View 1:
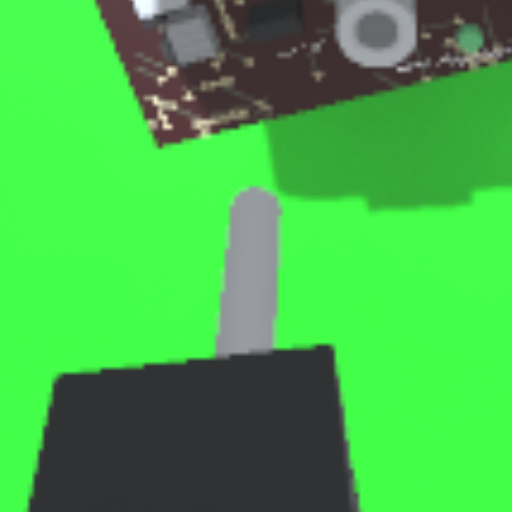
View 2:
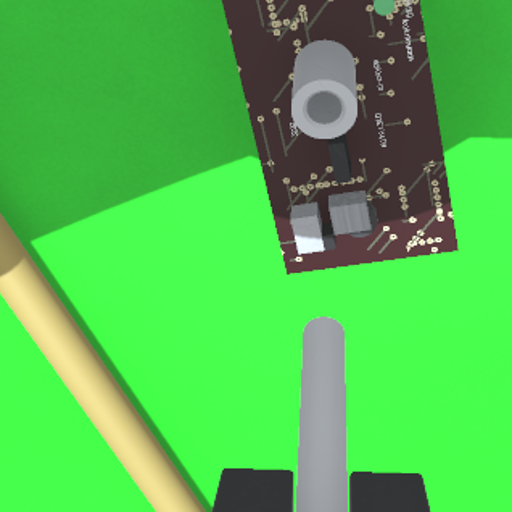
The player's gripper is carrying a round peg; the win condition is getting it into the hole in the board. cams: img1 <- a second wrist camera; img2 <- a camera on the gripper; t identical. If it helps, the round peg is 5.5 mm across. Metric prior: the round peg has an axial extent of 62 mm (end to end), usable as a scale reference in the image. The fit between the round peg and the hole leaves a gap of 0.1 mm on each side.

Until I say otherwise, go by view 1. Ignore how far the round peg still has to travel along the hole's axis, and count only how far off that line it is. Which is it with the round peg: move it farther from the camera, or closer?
Move it closer to the camera, 3 mm.
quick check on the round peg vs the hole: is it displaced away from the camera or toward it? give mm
away from the camera, 3 mm
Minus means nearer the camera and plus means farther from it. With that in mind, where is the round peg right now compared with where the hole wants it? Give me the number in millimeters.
+3 mm
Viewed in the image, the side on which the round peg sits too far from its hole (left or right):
Left
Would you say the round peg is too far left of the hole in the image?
Yes
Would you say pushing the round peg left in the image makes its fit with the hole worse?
Yes
